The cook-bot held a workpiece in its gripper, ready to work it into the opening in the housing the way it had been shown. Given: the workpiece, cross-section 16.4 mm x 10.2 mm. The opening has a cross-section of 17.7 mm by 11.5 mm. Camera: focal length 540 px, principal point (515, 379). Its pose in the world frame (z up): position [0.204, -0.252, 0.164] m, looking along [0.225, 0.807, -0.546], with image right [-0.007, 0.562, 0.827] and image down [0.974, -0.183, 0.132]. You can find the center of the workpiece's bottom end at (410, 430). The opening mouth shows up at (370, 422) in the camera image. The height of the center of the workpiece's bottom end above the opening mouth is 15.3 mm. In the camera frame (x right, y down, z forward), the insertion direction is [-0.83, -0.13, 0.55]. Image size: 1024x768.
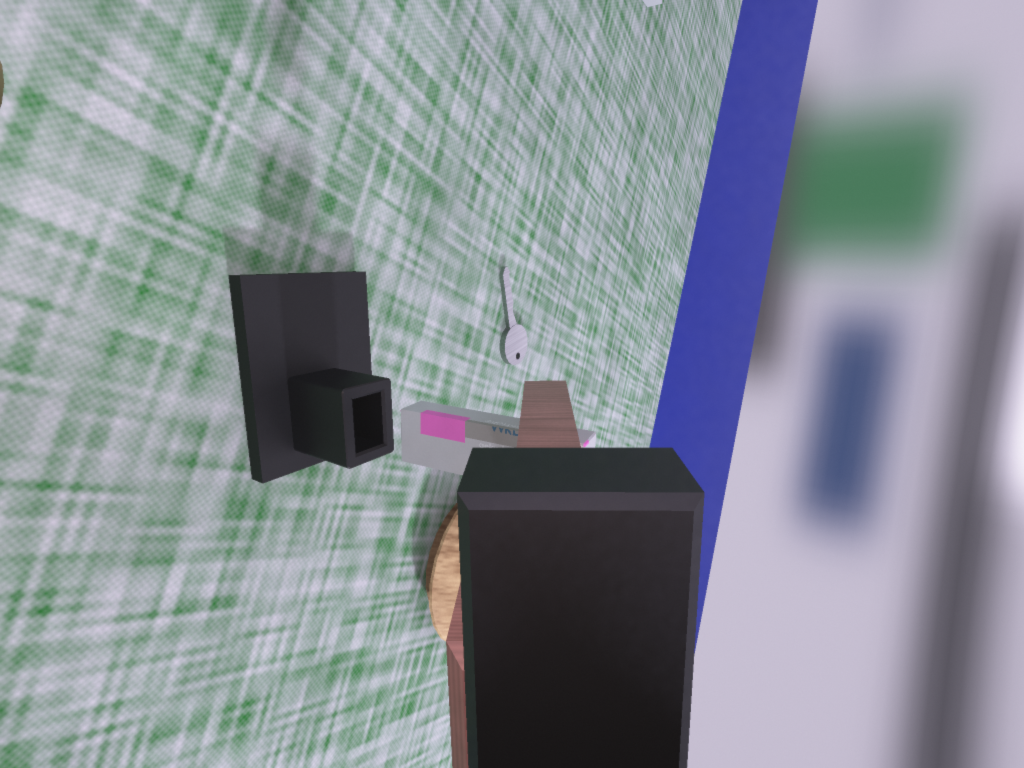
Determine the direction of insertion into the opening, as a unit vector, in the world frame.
[0.00, 0.00, -1.00]
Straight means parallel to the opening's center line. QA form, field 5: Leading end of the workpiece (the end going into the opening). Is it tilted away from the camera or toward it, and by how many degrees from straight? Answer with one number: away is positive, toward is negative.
-10°
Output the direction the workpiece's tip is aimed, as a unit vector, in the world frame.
[-0.04, -0.17, -0.99]
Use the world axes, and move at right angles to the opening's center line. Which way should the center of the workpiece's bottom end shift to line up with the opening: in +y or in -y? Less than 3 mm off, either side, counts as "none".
none
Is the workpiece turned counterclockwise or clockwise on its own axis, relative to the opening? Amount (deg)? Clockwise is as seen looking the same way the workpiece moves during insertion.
0°
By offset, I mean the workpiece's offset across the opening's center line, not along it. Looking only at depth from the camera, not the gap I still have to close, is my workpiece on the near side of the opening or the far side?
It's on the far side.
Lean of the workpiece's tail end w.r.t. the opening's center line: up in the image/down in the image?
Up
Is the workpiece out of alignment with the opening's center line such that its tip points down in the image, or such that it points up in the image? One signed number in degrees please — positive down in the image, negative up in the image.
2
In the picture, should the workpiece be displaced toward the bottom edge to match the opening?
Yes
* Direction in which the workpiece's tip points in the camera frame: [-0.91, -0.13, 0.39]
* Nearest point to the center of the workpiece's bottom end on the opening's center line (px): (404, 431)
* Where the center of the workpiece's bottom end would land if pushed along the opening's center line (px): (376, 421)
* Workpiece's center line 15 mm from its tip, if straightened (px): (447, 439)
